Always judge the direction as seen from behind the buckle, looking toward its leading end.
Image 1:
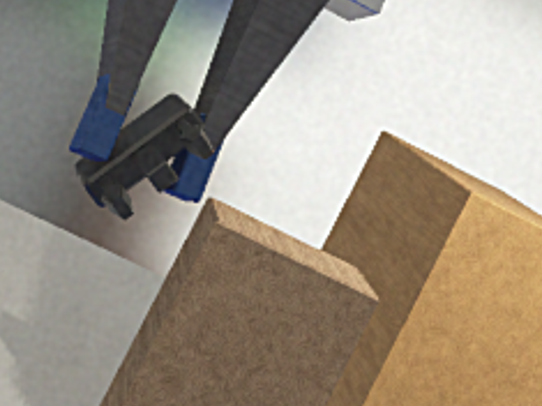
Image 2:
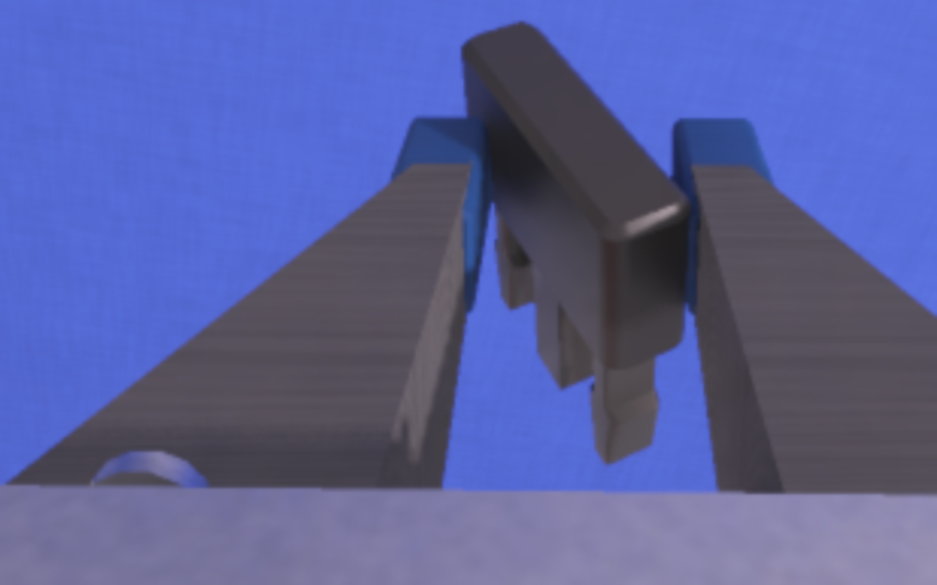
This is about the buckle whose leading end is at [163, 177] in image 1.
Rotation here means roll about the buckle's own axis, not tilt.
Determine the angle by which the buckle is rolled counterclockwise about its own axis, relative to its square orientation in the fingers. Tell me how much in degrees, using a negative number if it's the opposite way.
28

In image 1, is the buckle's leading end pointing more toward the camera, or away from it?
toward
